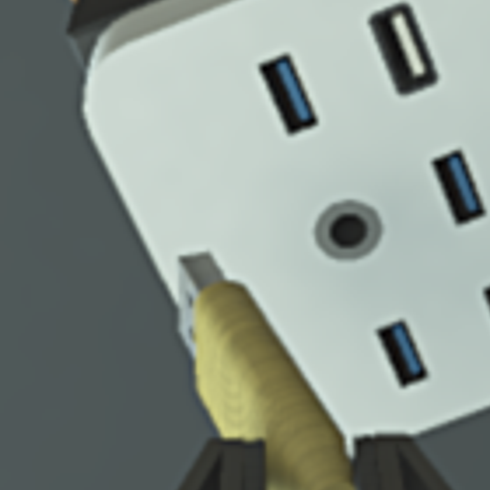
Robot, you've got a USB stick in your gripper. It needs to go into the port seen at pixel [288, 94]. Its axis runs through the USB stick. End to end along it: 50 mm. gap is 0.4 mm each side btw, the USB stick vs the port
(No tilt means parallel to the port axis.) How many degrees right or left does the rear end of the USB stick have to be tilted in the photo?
16.8° left.
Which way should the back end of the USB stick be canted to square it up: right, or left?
It should be canted left.
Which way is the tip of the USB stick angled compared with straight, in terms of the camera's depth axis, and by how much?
Toward the camera, 2.4°
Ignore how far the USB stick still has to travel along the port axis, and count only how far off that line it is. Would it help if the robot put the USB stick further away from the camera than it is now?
No
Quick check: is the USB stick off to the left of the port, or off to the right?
It's off to the left.
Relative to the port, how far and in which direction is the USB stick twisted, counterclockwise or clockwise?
It's twisted 20.7° clockwise.
